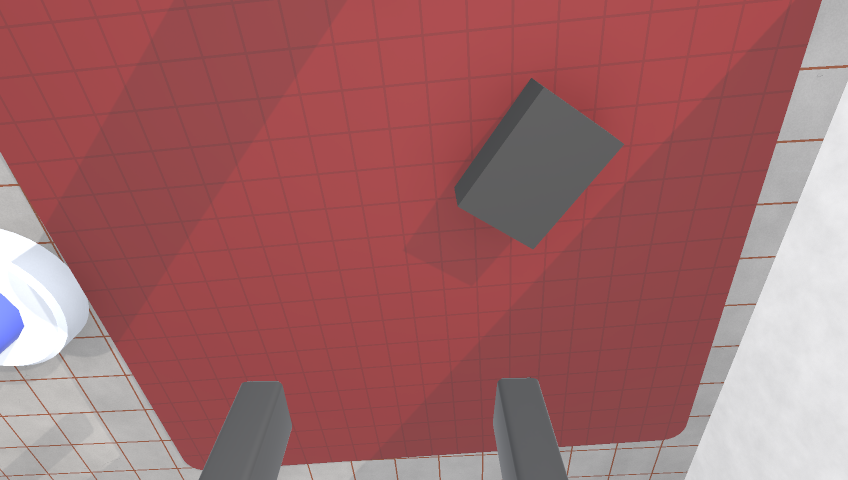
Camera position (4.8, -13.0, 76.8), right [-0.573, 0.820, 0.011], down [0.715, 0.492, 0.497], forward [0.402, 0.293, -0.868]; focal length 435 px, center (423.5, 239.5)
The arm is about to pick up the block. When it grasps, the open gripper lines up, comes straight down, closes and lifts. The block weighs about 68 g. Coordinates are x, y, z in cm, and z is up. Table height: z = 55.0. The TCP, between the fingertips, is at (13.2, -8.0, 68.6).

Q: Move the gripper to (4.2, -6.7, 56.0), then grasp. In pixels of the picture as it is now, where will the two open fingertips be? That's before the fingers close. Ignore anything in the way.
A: (477, 70) and (601, 69)

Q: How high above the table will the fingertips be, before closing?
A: 1.0 cm

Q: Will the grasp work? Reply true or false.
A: false
